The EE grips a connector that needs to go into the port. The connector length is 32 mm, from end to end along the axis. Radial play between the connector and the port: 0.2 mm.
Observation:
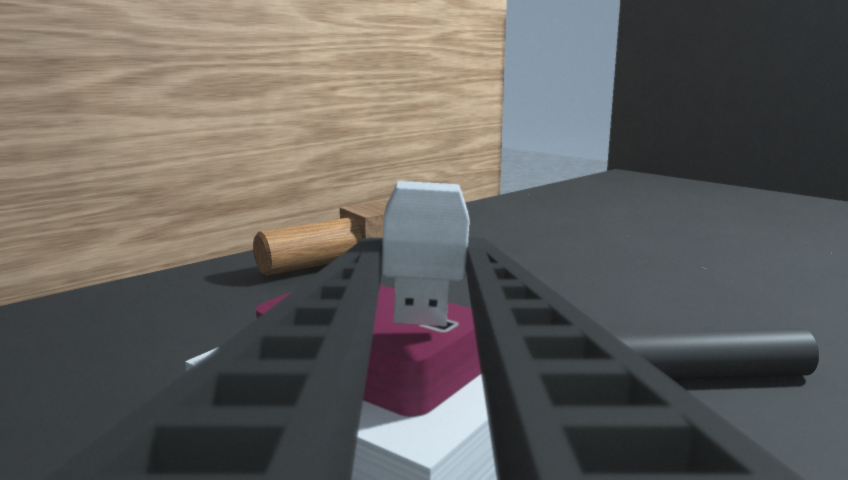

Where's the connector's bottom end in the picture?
[419, 321]
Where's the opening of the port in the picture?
[428, 321]
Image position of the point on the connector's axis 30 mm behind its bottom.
[427, 194]
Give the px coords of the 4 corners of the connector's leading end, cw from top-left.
[394, 315], [445, 318], [446, 327], [393, 324]
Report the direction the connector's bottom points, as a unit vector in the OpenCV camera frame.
[-0.06, 0.95, 0.32]
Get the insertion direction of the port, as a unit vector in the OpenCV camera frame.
[0.00, 0.96, 0.28]
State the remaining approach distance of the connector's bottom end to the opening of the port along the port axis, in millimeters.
3.2 mm
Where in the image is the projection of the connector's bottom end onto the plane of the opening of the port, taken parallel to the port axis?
[419, 334]
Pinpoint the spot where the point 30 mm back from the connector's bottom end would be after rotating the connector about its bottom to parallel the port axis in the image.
[419, 192]
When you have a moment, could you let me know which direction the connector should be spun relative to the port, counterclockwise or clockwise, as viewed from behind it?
Clockwise
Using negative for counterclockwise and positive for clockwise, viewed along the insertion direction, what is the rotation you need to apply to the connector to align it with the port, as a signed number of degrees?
+36°
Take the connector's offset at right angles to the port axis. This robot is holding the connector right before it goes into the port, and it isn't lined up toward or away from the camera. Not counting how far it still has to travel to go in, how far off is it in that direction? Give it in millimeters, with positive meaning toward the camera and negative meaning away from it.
+7.5 mm
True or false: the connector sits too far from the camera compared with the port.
False
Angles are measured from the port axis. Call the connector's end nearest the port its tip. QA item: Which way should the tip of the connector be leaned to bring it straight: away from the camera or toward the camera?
The tip should be leaned 3° toward the camera.
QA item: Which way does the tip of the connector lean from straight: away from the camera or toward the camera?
The tip leans 3° away from the camera.
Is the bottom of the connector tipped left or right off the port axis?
Left
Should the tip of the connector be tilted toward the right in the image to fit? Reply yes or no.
yes
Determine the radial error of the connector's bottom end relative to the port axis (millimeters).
7.8 mm
